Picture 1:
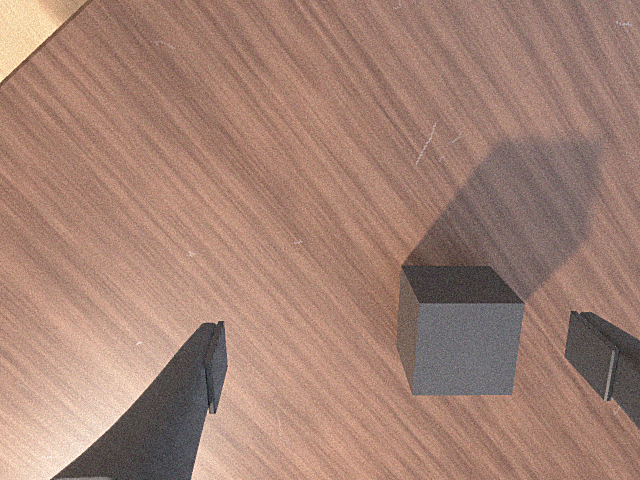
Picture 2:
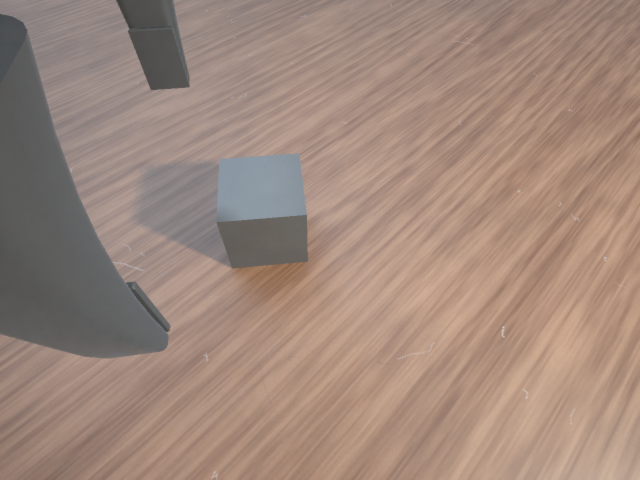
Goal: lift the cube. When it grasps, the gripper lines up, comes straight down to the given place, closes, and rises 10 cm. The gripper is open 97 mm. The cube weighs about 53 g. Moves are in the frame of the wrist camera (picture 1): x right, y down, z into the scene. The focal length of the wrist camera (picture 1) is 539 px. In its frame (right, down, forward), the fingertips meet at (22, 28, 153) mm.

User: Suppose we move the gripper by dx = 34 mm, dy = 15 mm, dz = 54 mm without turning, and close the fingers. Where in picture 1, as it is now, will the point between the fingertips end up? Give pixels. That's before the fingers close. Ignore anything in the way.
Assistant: (466, 353)

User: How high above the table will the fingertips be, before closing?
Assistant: 35 mm

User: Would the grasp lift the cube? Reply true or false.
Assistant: true
